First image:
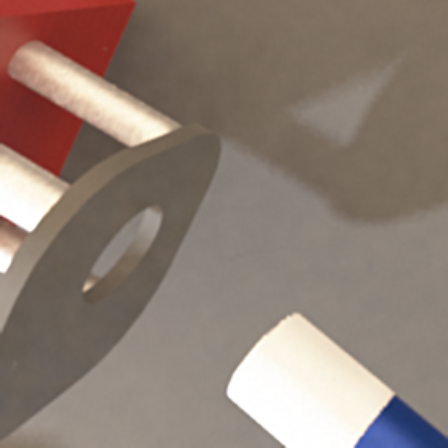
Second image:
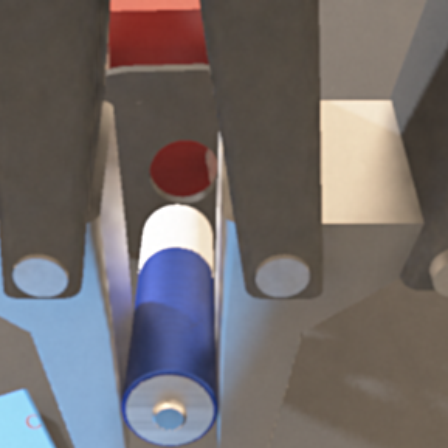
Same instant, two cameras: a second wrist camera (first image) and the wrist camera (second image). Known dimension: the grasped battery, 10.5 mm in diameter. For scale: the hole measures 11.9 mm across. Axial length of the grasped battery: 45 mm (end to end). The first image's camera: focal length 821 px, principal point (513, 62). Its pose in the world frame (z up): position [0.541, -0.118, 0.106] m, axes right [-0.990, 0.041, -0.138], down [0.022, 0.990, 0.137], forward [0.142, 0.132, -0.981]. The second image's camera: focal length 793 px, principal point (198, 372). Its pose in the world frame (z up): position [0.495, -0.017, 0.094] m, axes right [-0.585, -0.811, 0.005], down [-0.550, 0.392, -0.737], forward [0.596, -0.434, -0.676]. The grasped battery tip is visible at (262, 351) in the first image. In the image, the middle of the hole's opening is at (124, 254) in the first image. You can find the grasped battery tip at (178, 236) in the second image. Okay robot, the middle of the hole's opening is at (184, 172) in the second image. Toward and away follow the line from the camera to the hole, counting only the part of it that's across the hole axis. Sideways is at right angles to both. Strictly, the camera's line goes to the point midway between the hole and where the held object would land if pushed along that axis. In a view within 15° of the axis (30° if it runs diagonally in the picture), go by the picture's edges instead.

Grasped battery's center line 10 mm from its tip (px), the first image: (333, 411)
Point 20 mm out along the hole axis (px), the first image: (282, 349)
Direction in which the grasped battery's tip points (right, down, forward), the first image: [-0.80, -0.58, 0.17]
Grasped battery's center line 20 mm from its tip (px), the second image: (175, 301)
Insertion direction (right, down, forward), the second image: [-0.08, -0.67, 0.73]
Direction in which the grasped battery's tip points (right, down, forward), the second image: [0.00, -0.57, 0.82]
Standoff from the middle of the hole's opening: 18.0 mm
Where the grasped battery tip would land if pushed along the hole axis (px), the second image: (171, 178)
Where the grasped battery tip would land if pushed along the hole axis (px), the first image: (122, 267)
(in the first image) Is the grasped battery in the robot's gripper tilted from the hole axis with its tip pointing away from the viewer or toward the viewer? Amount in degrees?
4° away
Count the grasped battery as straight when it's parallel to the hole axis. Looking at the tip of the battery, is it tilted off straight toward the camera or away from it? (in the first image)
Away
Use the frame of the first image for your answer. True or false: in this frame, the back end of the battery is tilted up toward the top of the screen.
False
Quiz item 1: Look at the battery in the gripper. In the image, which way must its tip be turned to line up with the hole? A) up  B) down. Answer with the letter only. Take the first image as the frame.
B
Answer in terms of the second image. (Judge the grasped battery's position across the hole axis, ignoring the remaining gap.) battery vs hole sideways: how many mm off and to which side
2.3 mm, left
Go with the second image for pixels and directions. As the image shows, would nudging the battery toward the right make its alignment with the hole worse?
No
